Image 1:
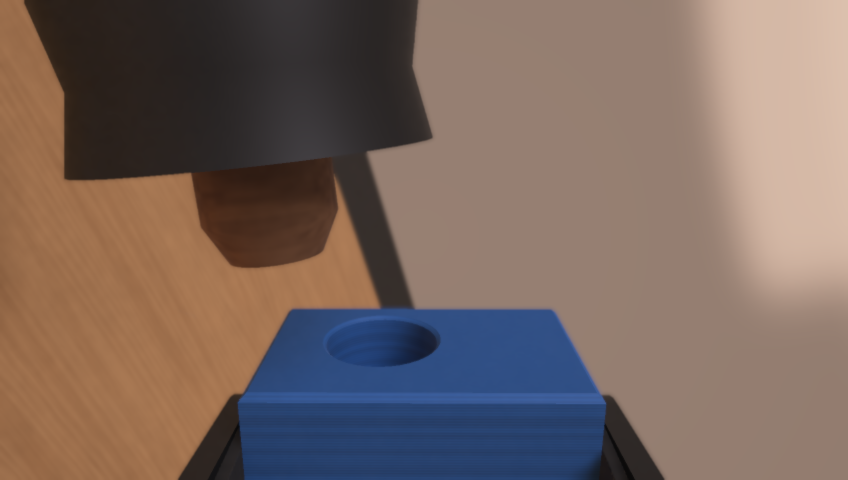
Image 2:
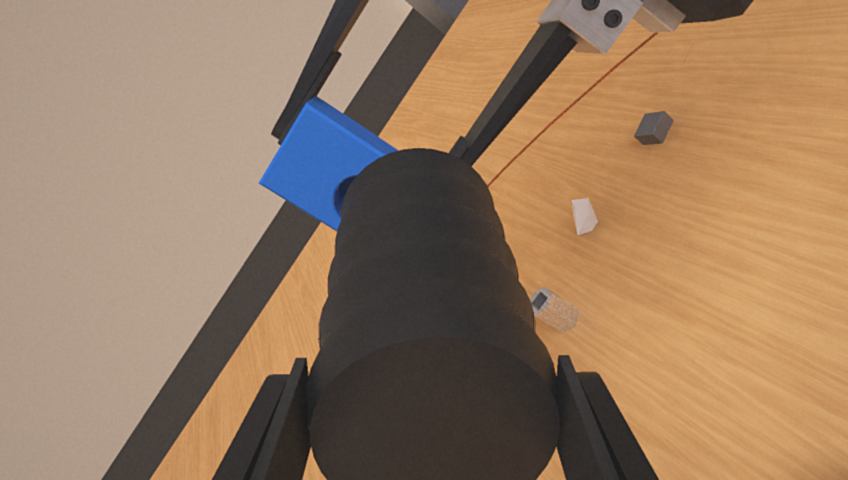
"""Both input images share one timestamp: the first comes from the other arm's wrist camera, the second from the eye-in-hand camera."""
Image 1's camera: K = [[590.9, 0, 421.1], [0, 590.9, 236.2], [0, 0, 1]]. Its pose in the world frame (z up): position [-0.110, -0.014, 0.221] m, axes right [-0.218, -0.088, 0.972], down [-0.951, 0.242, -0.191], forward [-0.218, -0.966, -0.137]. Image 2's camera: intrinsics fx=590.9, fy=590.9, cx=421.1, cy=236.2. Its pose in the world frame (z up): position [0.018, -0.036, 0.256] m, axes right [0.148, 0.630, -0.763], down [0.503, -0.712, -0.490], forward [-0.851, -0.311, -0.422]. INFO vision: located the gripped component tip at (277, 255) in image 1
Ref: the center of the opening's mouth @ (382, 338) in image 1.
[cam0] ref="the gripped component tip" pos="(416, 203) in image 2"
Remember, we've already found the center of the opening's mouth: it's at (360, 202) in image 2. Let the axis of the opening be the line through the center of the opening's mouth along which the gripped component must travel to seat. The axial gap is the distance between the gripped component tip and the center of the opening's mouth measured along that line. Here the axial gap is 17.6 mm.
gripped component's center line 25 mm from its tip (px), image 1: (243, 34)
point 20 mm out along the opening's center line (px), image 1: (379, 208)
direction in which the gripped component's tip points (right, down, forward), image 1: [0.10, 0.97, 0.21]
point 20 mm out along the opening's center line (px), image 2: (352, 225)
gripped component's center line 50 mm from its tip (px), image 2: (424, 306)
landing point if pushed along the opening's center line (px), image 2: (417, 184)
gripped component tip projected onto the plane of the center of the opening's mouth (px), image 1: (286, 387)
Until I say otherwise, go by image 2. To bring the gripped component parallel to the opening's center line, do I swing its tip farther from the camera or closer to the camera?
farther
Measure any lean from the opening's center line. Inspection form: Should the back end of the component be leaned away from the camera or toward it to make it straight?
The back end should be leaned 5° toward the camera.
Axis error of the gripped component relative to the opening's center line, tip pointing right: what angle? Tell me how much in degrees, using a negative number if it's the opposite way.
-4
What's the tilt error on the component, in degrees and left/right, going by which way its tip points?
4° left
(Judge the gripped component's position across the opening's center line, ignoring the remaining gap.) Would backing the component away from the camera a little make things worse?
No
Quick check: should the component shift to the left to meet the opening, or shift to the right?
It should shift to the left.
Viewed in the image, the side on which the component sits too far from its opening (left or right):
Right
